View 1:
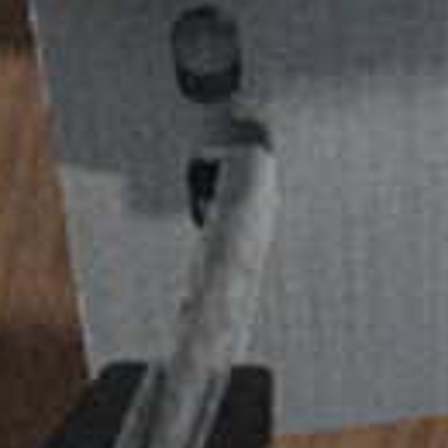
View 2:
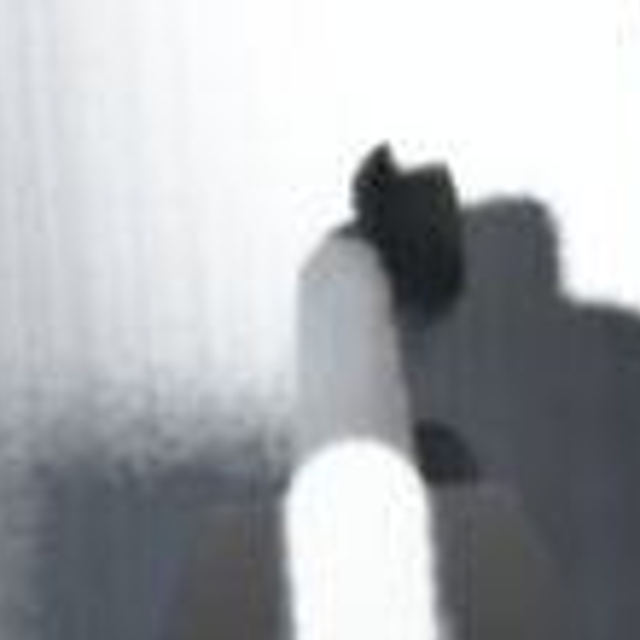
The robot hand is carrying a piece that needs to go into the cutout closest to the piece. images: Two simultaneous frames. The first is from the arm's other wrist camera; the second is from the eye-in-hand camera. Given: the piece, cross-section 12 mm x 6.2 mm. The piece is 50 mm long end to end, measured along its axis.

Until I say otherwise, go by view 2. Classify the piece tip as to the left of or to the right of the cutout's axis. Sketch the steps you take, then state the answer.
Tip at (343, 326), cutout at (407, 232)
Gap along the axis ≈ 5.7 mm
Pushed straight in, it lands at (360, 304)
Its miss has a component of 46.7 px to the left
Scale that way ≈ 14.02 px/mm
Offset = 46.7 / 14.02 = 3.3 mm
=> left
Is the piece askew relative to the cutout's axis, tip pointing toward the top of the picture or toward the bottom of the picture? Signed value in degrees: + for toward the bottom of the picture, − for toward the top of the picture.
2
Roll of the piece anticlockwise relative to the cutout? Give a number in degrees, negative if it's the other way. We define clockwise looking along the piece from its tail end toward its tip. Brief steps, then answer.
Across its tip, its midline runs from (298, 329) to (389, 322)
Matched to the cutout, that would run from (298, 330) to (389, 322)
So it's rolled about 0°
=> 0
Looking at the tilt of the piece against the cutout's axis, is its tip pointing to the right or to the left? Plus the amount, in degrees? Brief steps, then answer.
Tip at (343, 326)
50 mm back along its center line: (361, 571)
If it were straight, that would be at (125, 606)
The difference has a component of 230.3 px to the right
At about 20.91 px/mm, that's 230.3 / 20.91 = 11.0 mm
Its tail end leans asin(11.0 / 50) = 13° that way, so its tip points to the left
=> left, 13°
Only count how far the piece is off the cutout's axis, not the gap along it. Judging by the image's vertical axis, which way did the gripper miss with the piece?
Down
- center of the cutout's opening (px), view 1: (220, 192)
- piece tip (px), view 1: (250, 184)
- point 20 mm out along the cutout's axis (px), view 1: (229, 296)
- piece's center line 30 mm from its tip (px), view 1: (205, 361)
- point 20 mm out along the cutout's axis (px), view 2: (349, 305)
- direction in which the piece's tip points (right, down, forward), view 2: [-0.05, 0.03, 1.00]
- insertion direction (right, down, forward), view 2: [0.17, -0.01, 0.99]
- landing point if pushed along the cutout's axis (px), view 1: (247, 157)
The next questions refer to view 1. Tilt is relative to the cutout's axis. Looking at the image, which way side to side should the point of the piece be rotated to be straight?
Left
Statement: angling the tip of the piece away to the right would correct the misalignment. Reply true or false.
false
